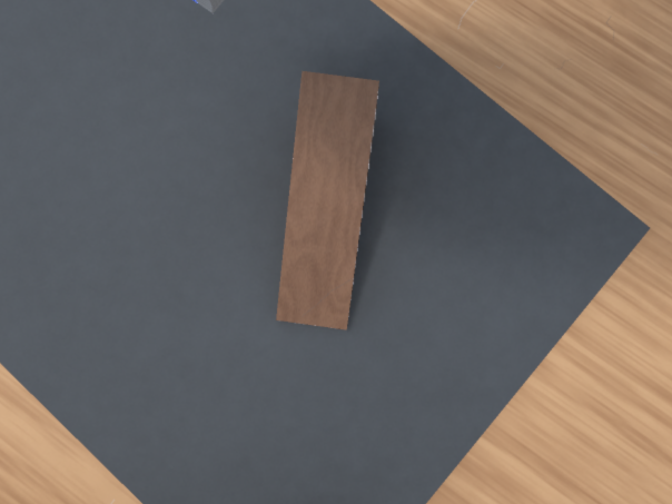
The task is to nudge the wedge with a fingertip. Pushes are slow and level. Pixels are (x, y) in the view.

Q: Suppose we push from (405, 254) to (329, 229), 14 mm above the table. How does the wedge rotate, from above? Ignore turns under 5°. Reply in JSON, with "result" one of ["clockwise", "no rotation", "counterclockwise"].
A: {"result": "clockwise"}

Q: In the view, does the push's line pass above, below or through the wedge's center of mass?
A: Below it

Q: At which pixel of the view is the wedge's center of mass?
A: (330, 178)

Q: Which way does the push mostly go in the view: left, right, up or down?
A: left
